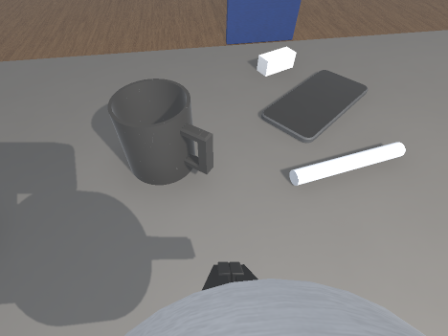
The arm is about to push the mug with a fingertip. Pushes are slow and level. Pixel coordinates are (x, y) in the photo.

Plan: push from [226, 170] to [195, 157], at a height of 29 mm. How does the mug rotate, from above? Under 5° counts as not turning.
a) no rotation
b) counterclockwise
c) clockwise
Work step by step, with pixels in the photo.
In the photo, it goes mostly left.
The center of mass is at [162, 139].
The push's line passes through the center of mass.
Pushing left, through the center of mass, slides it with almost no turn.
Answer: a
